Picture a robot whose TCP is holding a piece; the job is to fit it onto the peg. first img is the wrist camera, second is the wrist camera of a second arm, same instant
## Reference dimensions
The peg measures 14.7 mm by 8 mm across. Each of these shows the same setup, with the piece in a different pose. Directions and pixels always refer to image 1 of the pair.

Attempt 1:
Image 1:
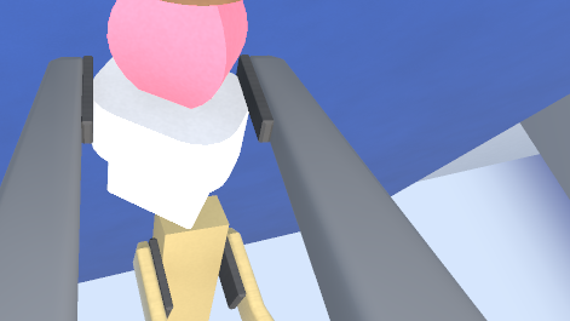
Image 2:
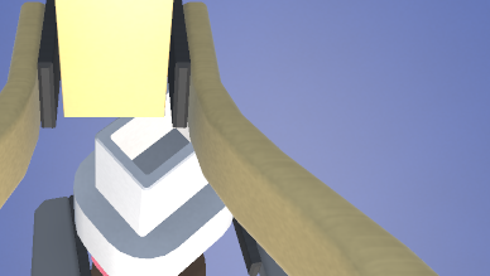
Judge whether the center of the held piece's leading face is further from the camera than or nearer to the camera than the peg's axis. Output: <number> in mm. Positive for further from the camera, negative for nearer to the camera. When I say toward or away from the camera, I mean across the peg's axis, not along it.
-2.6
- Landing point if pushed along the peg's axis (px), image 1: (156, 217)

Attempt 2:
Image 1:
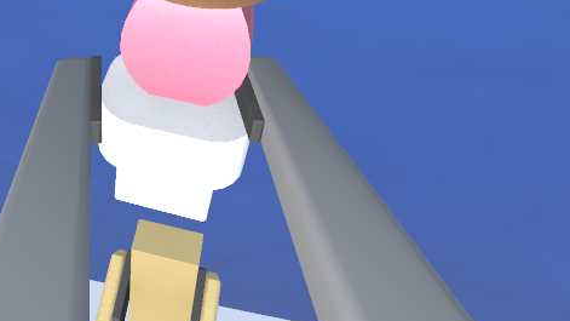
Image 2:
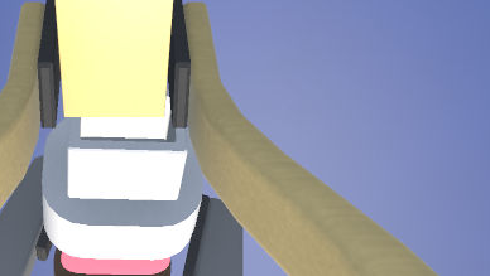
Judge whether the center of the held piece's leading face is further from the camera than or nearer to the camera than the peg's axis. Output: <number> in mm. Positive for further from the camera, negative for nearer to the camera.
4.5
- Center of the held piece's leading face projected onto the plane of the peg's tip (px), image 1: (161, 223)
